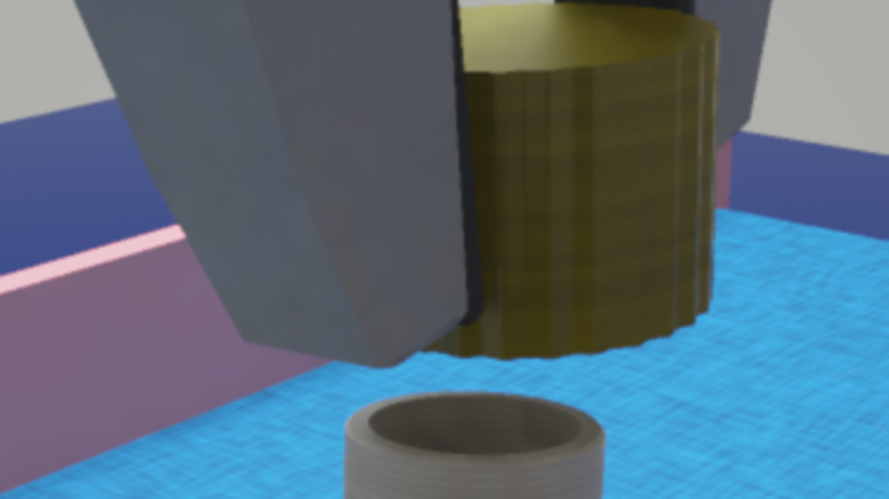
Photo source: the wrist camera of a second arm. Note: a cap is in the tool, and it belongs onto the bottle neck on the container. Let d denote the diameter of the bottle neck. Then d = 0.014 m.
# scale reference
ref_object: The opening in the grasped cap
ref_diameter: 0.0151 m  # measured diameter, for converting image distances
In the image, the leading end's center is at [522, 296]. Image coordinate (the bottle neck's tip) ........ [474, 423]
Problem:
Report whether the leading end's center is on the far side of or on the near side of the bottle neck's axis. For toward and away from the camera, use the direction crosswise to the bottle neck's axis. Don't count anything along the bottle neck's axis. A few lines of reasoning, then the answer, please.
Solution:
Leading end at [522, 296], bottle neck at [474, 423]
Gap along the axis ≈ 6.5 mm
Pushed straight on, it lands at [518, 412]
Its miss has a component of 12.6 px to the far side
Scale that way ≈ 5.05 px/mm
Offset = 12.6 / 5.05 = 2.5 mm
Answer: Far side

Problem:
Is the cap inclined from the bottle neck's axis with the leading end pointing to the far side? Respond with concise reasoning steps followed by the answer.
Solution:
If it were straight, the cap would be seen about 78° from end-on
It's seen about 72° from end-on
Its rear end leans 78 - 72 = 6° to the near side, so its leading end points to the far side
Answer: Yes

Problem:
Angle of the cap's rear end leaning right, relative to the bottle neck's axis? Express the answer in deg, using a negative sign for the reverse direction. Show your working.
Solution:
Leading end at [522, 296]
10 mm back along its center line: [519, 112]
If it were straight, that would be at [529, 109]
The difference has a component of 9.6 px left
At about 19.31 px/mm, that's 9.6 / 19.31 = 0.5 mm
Its rear end leans asin(0.5 / 10) = 3° that way, so its leading end points right
Answer: -3

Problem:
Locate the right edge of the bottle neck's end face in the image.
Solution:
[605, 427]

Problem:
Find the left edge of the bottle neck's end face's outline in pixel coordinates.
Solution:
[345, 418]

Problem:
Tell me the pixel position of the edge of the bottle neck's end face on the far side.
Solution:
[477, 389]

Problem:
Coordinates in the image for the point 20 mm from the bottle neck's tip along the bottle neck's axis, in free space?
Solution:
[485, 43]
